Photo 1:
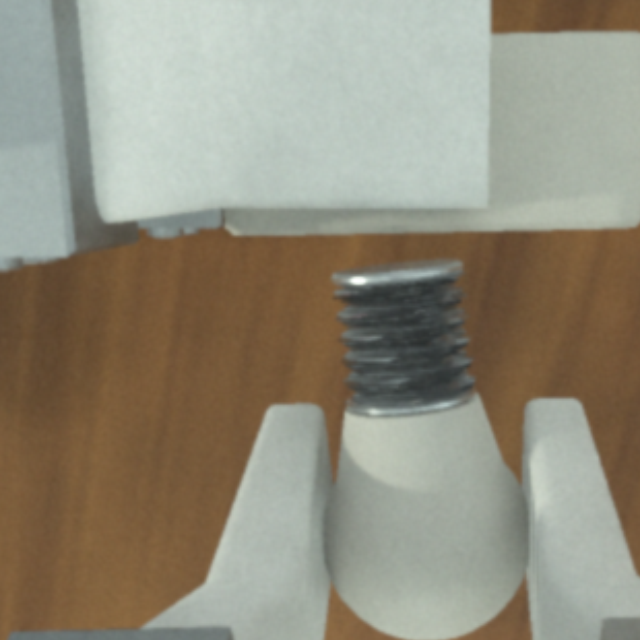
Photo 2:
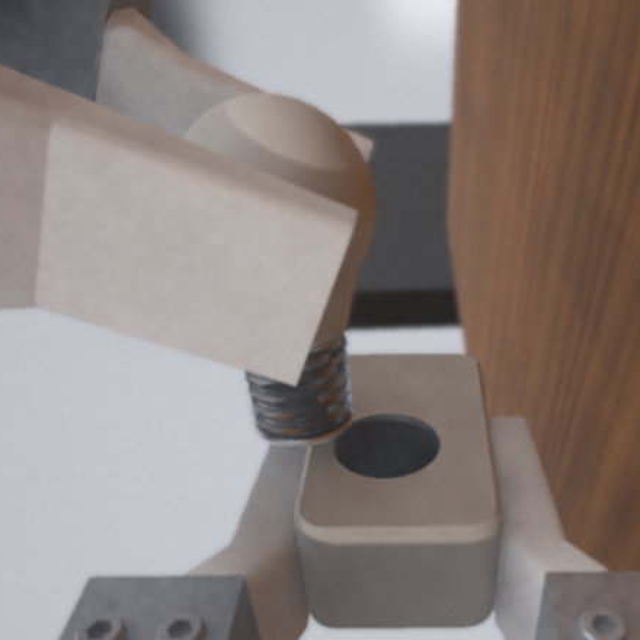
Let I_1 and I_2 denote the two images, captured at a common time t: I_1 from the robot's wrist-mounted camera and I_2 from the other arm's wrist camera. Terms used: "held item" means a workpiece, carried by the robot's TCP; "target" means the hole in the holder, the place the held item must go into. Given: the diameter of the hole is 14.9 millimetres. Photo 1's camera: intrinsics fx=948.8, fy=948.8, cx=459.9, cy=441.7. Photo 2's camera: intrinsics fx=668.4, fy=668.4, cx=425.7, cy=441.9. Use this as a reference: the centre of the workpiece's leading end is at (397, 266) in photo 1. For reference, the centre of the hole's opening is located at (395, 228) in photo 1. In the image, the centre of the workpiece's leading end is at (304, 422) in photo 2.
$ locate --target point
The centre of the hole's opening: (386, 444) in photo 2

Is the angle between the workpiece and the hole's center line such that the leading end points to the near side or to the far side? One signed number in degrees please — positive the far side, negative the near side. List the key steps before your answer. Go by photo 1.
Leading end at (397, 266)
30 mm back along its center line: (428, 544)
If it were straight, that would be at (407, 544)
The difference has a component of 1.4 px to the near side
At about 3.35 px/mm, that's 1.4 / 3.35 = 0.4 mm
Its rear end leans asin(0.4 / 30) = 1° that way, so its leading end points to the far side
So: 1

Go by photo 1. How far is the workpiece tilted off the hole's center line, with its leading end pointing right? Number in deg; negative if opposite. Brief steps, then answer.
Leading end at (397, 266)
30 mm back along its center line: (428, 544)
If it were straight, that would be at (407, 544)
The difference has a component of 20.9 px right
At about 9.18 px/mm, that's 20.9 / 9.18 = 2.3 mm
Its rear end leans asin(2.3 / 30) = 4° that way, so its leading end points left
So: -4

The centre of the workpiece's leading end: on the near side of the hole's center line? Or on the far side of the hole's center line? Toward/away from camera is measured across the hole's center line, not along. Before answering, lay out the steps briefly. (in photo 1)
Photo 1: leading end at (397, 266), hole at (395, 228)
Photo 2: leading end at (304, 422), hole at (386, 444)
Let g be the gap along the axis, d the offset away from photo 1's camera, and s the offset to the right in photo 1
s ≈ 0.1 mm
In photo 1 it looks 3.8 mm out along the axis: 1.0 g - 0.04 d = 3.8
In photo 2 it looks -11.2 mm across the axis (right is positive): 0.99 d + 0.13 s = -11.2
Solving: g = 3.3 mm, d = -11.3 mm
So: Near side
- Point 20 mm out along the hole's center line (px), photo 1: (401, 403)
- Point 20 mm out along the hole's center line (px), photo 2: (380, 312)
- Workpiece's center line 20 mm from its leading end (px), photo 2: (285, 280)
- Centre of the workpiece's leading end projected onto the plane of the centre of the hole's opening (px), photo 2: (306, 441)
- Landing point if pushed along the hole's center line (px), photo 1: (395, 233)

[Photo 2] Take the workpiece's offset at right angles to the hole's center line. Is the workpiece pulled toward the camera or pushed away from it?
pushed

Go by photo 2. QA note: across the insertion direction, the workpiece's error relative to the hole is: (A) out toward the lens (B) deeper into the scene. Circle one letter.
B
